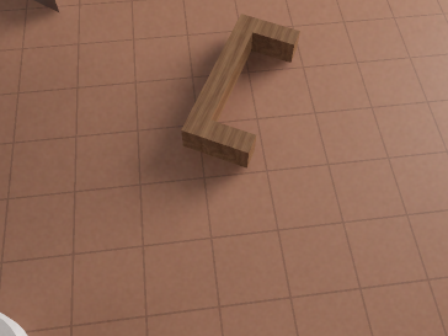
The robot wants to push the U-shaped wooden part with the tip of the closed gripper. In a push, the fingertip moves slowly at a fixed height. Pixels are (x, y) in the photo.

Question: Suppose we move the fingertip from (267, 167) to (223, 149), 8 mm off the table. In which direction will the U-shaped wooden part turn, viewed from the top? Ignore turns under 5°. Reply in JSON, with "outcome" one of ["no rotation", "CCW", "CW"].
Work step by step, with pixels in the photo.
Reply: In the photo, it goes mostly left.
The center of mass is at (234, 83).
The push's line passes below the center of mass.
Pushing left, below the center of mass, turns it clockwise.
Answer: {"outcome": "CW"}
